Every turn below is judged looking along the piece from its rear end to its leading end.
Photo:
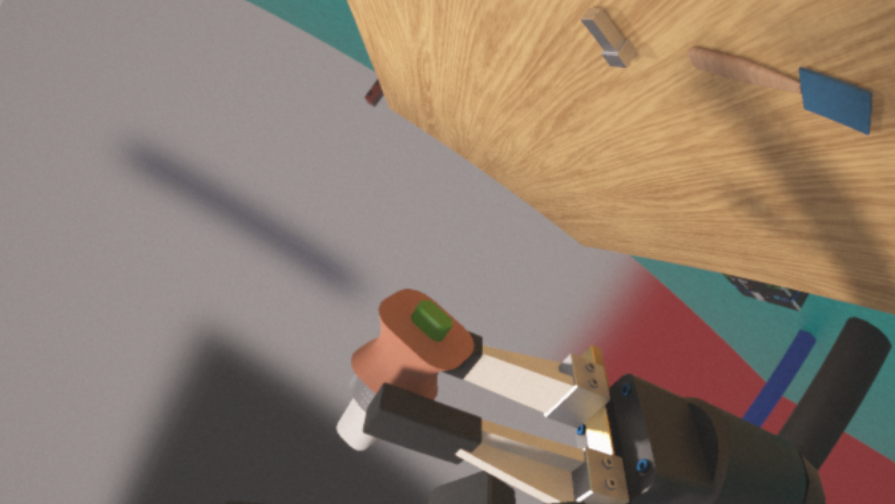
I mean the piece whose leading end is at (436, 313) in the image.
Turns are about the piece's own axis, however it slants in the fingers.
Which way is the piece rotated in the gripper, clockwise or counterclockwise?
counterclockwise
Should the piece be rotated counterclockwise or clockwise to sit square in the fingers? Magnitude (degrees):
clockwise, 31°
